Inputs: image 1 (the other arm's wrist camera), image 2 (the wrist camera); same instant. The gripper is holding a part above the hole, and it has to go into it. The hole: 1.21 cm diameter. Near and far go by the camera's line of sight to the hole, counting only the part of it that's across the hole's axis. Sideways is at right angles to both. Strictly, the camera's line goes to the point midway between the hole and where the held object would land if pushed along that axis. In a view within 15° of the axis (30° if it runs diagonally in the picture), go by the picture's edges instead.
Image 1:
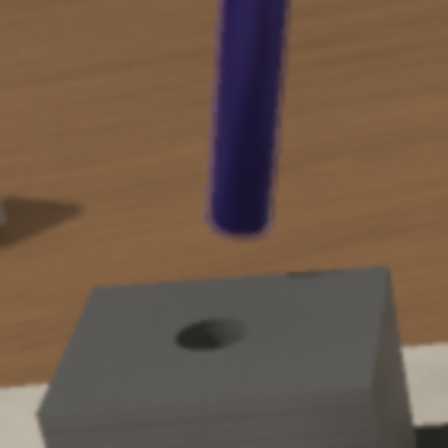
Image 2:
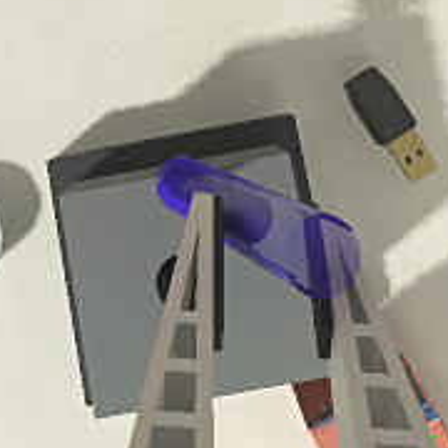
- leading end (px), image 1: [239, 226]
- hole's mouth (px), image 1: [212, 334]
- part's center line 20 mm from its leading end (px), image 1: [246, 124]
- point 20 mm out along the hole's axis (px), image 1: [188, 225]
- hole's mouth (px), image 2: [183, 283]
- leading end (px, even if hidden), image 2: [181, 183]
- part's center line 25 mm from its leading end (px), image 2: [215, 201]
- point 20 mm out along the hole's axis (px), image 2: [184, 301]
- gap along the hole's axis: 10.1 mm
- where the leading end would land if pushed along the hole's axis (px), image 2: [181, 179]
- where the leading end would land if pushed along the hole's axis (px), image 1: [249, 278]

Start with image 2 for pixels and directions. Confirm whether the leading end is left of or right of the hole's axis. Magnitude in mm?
0.3 mm left

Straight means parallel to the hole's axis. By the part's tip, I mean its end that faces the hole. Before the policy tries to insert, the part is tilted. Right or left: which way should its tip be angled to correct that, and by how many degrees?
Right, 15 degrees

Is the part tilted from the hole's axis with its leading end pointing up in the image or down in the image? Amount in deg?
3° up

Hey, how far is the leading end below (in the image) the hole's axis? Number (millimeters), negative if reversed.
-21.6

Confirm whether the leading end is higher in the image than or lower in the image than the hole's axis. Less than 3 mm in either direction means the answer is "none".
higher

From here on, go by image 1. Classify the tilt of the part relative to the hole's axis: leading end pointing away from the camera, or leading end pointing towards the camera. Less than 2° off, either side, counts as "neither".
away

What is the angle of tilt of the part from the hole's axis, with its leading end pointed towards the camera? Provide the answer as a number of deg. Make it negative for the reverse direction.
-9
